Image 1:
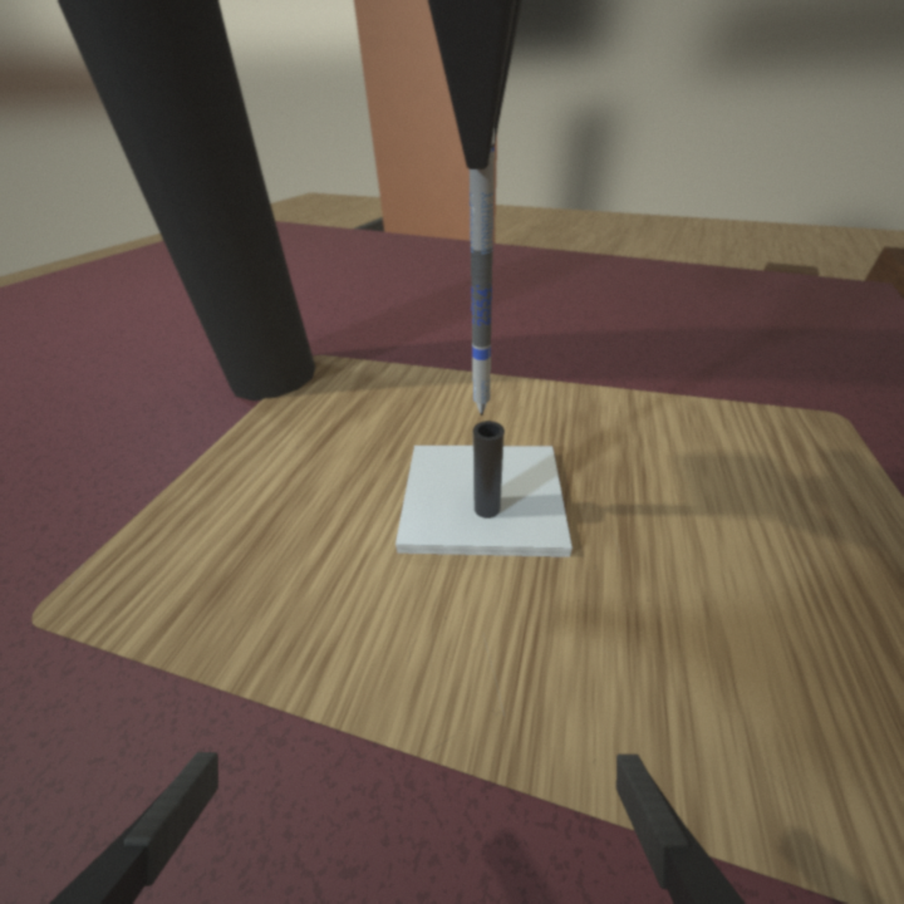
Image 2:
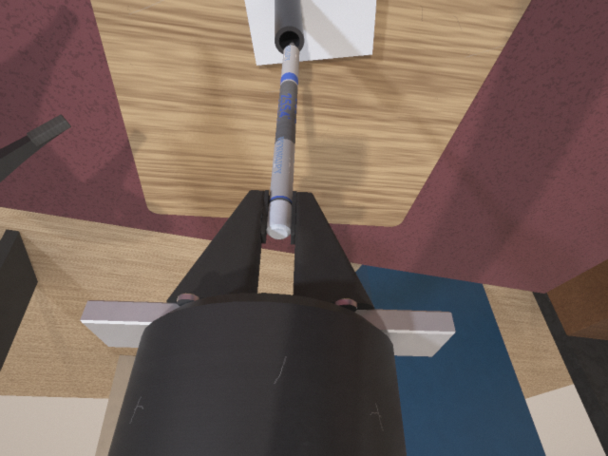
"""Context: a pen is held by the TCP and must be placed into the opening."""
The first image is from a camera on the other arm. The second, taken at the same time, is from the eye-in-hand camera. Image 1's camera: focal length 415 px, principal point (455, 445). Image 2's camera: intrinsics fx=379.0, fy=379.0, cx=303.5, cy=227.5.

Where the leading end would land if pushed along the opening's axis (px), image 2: (291, 34)
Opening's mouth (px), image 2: (289, 41)
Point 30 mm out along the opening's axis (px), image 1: (489, 377)
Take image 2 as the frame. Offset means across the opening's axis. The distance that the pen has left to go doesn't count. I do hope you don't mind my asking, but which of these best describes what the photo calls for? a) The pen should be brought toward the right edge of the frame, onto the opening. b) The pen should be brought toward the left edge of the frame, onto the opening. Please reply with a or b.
b
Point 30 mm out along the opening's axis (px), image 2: (291, 73)
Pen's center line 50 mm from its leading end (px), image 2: (287, 102)
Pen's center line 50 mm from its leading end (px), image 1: (481, 319)
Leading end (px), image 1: (481, 415)
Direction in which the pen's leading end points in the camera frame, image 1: [0.04, 0.71, 0.70]
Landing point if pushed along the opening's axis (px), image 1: (481, 428)
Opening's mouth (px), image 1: (488, 430)
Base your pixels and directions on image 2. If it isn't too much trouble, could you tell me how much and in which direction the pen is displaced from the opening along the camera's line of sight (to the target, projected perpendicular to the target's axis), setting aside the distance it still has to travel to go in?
3.5 mm toward the camera
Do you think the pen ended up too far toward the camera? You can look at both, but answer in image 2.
Yes
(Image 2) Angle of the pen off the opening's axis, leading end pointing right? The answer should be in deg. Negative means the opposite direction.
4
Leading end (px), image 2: (292, 42)
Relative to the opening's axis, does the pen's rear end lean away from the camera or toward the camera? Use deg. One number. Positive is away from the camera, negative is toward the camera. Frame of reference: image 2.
0
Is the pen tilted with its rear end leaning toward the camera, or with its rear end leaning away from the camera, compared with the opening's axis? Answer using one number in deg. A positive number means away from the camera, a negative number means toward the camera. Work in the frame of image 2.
0
